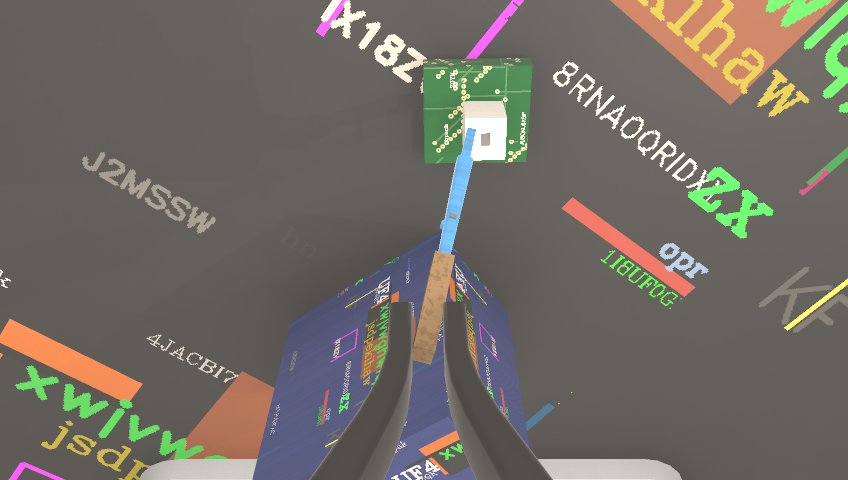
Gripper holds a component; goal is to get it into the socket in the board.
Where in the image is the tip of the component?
(470, 132)

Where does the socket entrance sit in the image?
(485, 139)

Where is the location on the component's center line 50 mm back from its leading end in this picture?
(441, 266)

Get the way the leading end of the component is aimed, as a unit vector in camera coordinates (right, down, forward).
[0.18, -0.75, 0.63]

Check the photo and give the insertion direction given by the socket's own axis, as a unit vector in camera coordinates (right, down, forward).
[0.00, -0.53, 0.85]

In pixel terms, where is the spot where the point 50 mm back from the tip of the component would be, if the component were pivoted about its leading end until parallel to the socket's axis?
(483, 218)

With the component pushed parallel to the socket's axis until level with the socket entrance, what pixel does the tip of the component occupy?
(470, 130)

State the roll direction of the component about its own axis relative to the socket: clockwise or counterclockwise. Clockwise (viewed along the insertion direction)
clockwise

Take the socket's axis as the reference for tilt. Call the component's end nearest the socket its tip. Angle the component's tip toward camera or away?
away

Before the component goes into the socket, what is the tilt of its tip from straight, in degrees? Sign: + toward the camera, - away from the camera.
+16°

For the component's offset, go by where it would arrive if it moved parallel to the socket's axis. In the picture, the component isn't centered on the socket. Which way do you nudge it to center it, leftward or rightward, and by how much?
Rightward, 4 mm

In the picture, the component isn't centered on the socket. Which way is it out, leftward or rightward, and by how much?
Leftward, 4 mm

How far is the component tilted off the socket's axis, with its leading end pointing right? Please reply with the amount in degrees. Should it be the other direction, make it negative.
14

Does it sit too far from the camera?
No.

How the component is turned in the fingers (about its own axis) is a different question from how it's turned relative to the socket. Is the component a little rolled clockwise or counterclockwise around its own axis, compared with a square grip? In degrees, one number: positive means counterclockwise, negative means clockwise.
-10
